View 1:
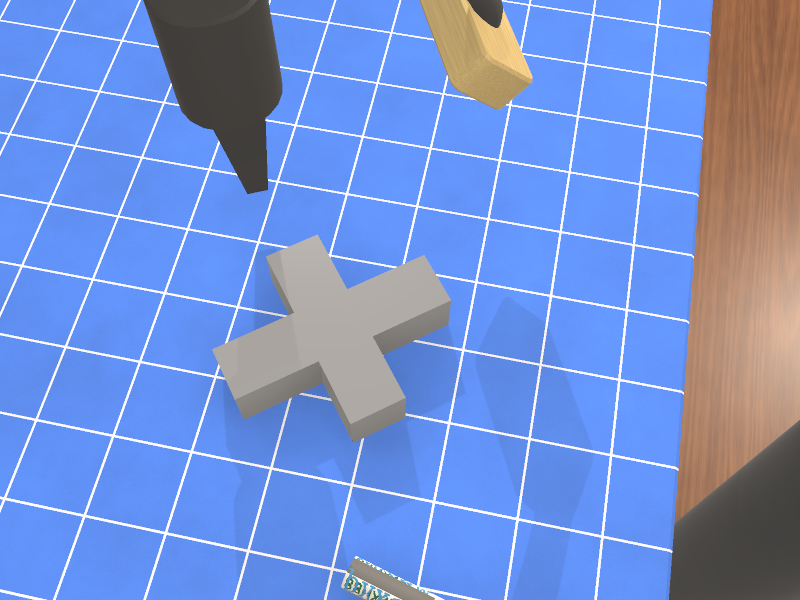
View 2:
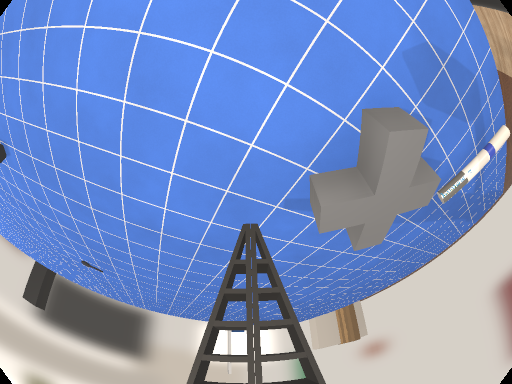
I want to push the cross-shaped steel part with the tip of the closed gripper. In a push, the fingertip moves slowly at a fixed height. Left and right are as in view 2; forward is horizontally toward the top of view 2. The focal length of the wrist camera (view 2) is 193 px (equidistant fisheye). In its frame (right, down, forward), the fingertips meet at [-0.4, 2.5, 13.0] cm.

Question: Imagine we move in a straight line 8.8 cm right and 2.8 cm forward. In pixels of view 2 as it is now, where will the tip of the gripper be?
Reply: [380, 195]

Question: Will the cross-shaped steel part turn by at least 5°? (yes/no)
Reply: yes
